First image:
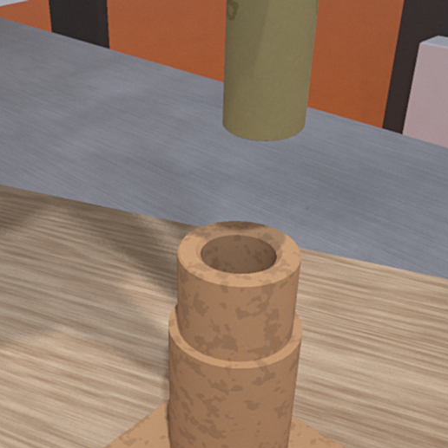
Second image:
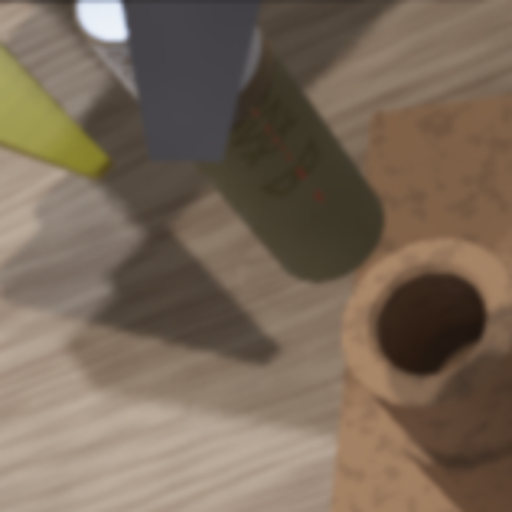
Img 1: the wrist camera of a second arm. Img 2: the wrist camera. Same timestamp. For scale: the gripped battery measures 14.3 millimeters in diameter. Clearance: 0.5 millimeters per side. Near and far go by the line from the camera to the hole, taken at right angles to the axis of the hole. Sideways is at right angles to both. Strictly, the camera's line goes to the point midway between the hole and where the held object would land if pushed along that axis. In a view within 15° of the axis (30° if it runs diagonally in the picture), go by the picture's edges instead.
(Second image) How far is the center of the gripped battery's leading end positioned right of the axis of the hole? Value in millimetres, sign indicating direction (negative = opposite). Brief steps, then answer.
Bottom at [330, 232], hole at [428, 320]
Gap along the axis ≈ 27.6 mm
Pushed straight in, it lands at [402, 323]
Its miss has a component of 23.0 px left
Scale that way ≈ 7.55 px/mm
Offset = 23.0 / 7.55 = 3.0 mm
Answer: -3.0

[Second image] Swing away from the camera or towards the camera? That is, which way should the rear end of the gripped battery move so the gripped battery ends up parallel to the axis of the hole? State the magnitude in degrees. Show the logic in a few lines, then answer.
Bottom at [330, 232]
20 mm back along its center line: [262, 145]
If it were straight, that would be at [266, 152]
The difference has a component of 8.1 px away from the camera
At about 7.05 px/mm, that's 8.1 / 7.05 = 1.1 mm
Its rear end leans asin(1.1 / 20) = 3° that way, so its bottom points towards the camera
Answer: towards, 3°

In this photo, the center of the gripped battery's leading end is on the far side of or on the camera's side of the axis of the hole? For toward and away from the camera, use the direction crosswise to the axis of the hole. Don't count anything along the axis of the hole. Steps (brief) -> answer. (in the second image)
The second image: bottom at [330, 232], hole at [428, 320]
The first image: bottom at [263, 124], hole at [238, 250]
Let g be the gap along the axis, d the offset away from the second image's camera, and s the offset to the right in the second image
s ≈ -3.0 mm
In the second image it looks 15.5 mm out along the axis: 0.5 g + 0.87 d + 0.01 s = 15.5
In the first image it looks 22.4 mm out along the axis: 0.85 g - 0.53 d - 0.01 s = 22.4
Solving: g = 27.6 mm, d = 2.0 mm
Answer: far side

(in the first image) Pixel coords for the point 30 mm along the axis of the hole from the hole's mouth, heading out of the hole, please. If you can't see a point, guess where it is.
[246, 107]

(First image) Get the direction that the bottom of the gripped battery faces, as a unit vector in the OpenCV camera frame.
[0.06, 0.81, 0.59]

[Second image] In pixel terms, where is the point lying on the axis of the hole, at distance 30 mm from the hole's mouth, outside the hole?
[352, 218]

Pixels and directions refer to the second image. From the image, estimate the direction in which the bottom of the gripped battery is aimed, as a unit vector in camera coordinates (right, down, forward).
[0.49, 0.43, 0.76]

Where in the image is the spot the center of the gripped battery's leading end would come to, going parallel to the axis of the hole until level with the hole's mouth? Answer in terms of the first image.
[253, 256]
